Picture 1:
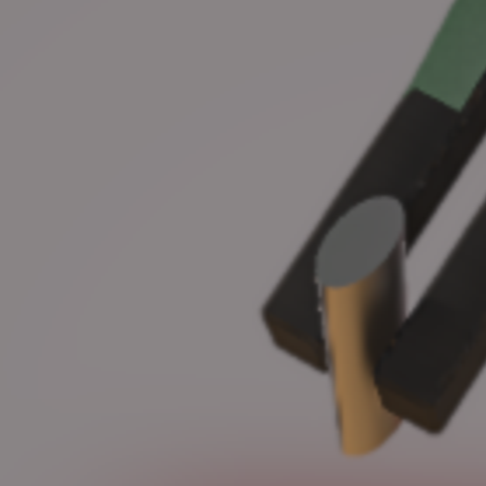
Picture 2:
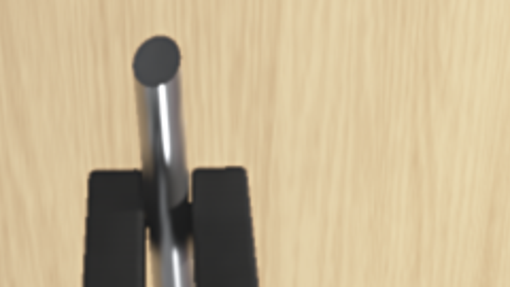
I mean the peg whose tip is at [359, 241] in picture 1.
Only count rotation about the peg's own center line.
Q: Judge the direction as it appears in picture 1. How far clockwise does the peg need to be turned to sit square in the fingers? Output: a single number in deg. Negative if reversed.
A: -5

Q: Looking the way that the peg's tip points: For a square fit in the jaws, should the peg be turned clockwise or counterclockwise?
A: Clockwise
